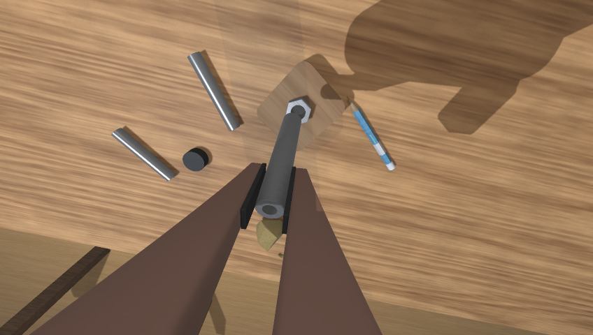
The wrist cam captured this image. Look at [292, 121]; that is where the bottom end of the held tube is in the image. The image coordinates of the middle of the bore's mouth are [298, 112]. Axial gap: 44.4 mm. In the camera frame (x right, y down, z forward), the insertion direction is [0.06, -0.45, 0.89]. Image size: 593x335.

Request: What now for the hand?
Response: Swing the held tube's rear end 3° right and 14° up in the image, pivoting on its tip. Shift the held tube 1.4 mm right and 4.0 mm down in the image. Then guide it straight in.
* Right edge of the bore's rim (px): [305, 112]
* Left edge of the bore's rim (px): [290, 112]
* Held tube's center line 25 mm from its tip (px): [286, 141]
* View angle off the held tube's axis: 29°
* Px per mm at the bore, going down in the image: 1.2
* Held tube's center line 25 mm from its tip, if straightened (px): [288, 132]
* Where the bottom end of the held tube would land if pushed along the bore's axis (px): [296, 108]
